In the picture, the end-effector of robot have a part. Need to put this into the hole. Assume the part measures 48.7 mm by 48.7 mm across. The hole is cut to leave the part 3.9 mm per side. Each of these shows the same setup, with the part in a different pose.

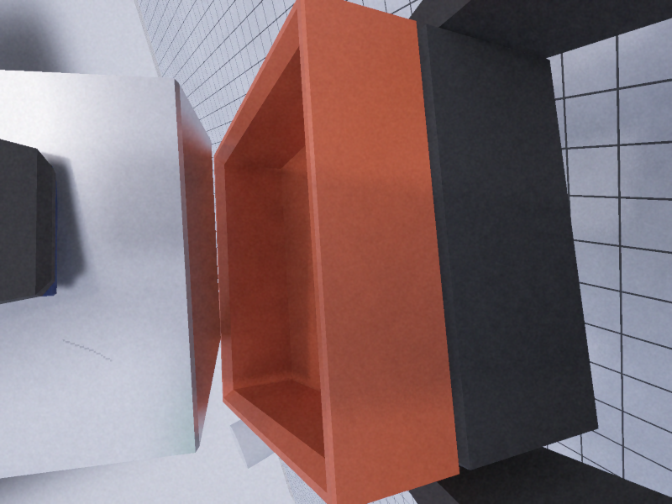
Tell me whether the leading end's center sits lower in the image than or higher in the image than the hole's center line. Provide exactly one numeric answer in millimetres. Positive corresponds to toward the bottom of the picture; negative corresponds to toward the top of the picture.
-1.6
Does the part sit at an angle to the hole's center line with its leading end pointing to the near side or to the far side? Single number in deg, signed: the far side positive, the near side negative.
-14
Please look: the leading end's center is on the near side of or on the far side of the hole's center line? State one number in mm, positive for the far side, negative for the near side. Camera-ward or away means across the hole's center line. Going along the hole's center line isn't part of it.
+2.5
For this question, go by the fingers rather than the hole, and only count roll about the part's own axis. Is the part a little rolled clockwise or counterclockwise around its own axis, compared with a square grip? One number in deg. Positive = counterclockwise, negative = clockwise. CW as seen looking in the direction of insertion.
-13

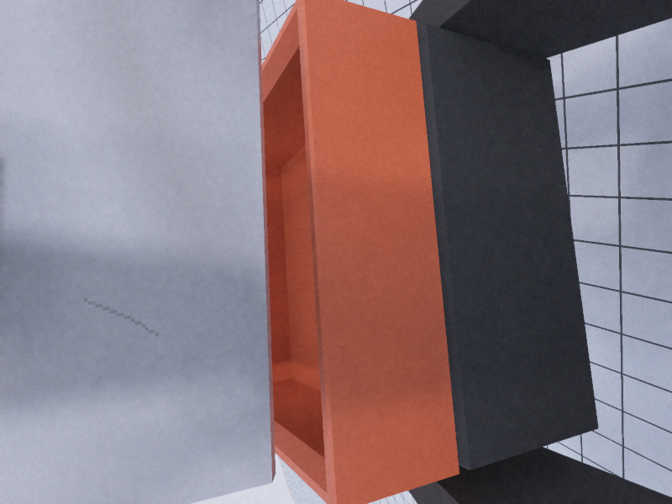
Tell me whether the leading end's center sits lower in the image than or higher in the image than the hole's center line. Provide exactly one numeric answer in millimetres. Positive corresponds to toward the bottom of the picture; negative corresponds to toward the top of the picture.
-1.9
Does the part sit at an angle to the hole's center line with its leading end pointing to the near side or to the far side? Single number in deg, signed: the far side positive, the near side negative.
+1
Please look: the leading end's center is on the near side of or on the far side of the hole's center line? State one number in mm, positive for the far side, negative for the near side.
-14.1

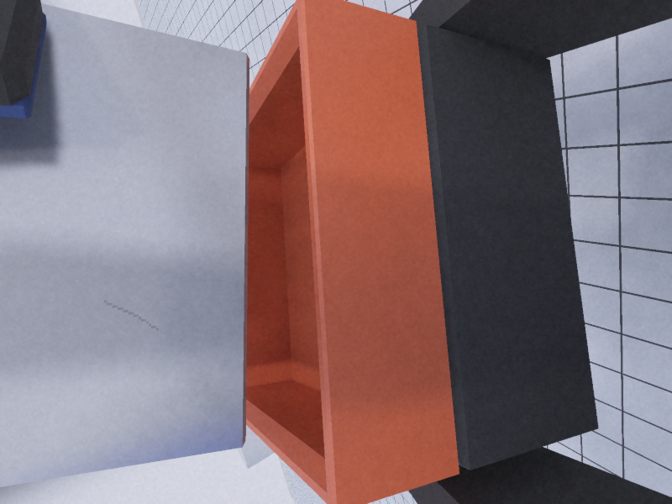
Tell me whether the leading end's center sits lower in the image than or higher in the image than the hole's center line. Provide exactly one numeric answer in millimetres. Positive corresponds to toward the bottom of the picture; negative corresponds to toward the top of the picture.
-0.6
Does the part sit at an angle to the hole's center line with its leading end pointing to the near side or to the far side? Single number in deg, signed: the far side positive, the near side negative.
-1
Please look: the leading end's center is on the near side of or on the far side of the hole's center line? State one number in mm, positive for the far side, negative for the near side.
-2.6
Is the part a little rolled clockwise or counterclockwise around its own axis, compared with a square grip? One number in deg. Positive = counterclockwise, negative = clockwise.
-29

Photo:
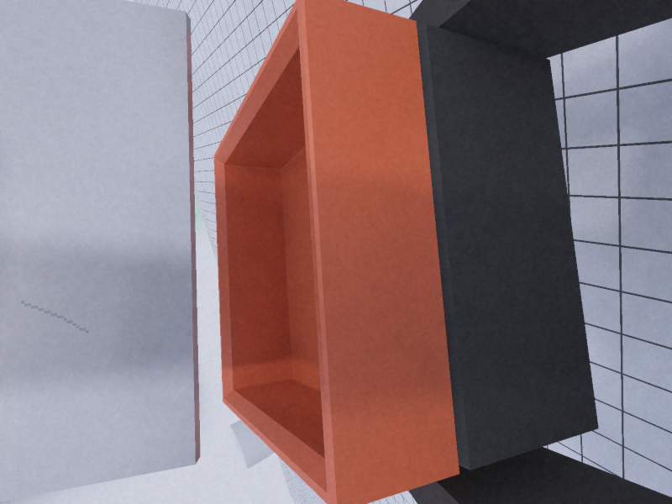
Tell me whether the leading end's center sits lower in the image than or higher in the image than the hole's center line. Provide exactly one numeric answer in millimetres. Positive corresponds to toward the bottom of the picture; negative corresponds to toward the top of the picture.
-1.7
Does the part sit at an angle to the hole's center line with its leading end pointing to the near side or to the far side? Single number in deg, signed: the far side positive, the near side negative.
-5
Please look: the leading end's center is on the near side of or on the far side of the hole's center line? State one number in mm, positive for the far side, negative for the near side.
-6.9

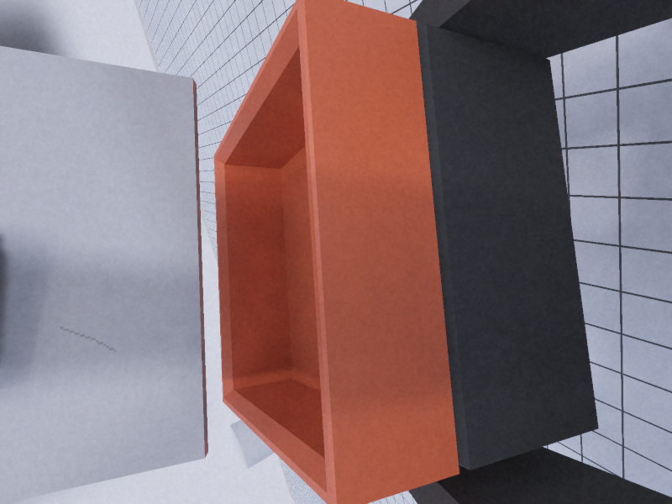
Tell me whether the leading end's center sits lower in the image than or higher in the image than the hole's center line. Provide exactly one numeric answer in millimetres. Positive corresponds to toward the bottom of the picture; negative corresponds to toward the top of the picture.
+2.0
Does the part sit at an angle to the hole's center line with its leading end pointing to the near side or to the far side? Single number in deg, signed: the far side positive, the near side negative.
0
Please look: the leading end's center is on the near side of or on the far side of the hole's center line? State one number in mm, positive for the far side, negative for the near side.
+2.1
